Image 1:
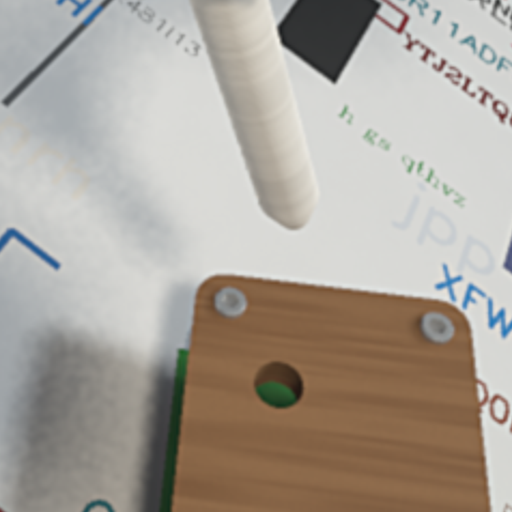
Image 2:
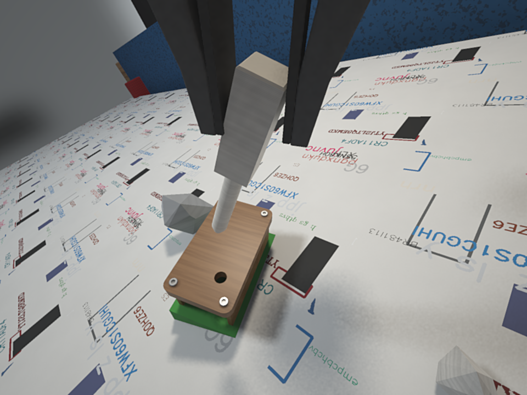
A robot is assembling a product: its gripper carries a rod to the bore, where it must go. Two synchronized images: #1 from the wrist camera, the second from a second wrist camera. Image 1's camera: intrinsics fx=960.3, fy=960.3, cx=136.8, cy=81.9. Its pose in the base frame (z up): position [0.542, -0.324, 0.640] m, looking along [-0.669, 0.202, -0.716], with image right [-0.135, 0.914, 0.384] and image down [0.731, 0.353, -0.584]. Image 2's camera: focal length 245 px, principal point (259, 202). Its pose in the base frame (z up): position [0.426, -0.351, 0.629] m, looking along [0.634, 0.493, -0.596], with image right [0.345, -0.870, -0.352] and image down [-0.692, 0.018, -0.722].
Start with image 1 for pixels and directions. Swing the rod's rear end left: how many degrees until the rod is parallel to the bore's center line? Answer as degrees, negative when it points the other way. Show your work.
Leading end at (294, 216)
30 mm back along its center line: (236, 24)
If it were straight, that would be at (338, 19)
The difference has a component of 98.0 px left
At about 11.49 px/mm, that's 98.0 / 11.49 = 8.5 mm
Its rear end leans asin(8.5 / 30) = 16° that way, so its leading end points right
Final answer: -16
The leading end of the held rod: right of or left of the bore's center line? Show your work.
Leading end at (294, 216), bore at (278, 384)
Gap along the axis ≈ 45.2 mm
Pushed straight in, it lands at (255, 395)
Its miss has a component of 20.8 px left
Scale that way ≈ 7.04 px/mm
Offset = 20.8 / 7.04 = 3.0 mm
Final answer: Left
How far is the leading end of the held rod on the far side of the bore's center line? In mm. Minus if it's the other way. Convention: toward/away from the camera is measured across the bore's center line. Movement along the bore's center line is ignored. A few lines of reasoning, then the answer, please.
Image 1: leading end at (294, 216), bore at (278, 384)
Image 2: leading end at (218, 229), bore at (220, 277)
Let g be the gap along the axis, d the offset away from image 1's camera, and s the offset to the right in image 1
s ≈ -3.0 mm
In image 1 it looks 17.5 mm out along the axis: 0.44 g + 0.9 d + 0.02 s = 17.5
In image 2 it looks 19.7 mm out along the axis: 0.45 g - 0.58 d + 0.68 s = 19.7
Solving: g = 45.1 mm, d = -2.5 mm
Final answer: -2.5
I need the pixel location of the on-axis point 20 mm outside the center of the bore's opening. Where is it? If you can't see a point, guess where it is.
(296, 317)
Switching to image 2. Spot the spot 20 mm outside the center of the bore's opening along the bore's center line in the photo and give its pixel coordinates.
(216, 260)
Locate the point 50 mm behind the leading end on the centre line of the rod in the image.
(245, 142)
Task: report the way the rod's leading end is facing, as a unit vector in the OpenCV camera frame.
[-0.28, 0.58, 0.76]
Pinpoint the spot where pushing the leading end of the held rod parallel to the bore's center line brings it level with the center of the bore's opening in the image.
(227, 276)
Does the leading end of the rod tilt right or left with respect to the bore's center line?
Left
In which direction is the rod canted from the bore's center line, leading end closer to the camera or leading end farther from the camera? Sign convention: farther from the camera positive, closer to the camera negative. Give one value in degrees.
10
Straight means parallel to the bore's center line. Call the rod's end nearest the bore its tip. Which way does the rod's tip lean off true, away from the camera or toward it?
Away
